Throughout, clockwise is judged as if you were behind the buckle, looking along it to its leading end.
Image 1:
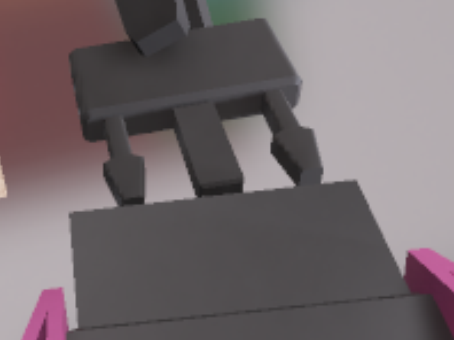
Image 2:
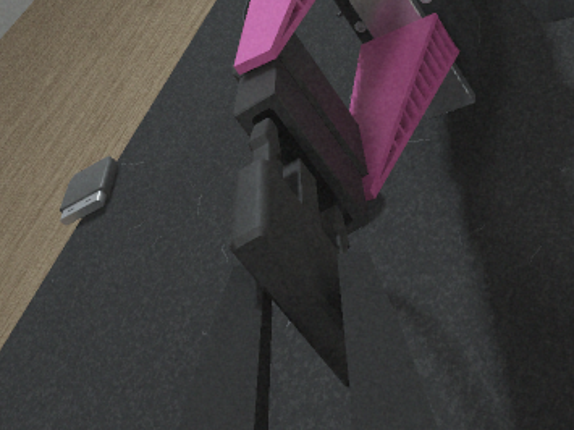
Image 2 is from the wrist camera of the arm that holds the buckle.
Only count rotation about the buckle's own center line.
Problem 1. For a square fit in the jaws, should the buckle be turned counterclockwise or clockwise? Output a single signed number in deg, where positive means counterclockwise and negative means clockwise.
-26
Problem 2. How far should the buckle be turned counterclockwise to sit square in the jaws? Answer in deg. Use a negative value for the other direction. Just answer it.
-26
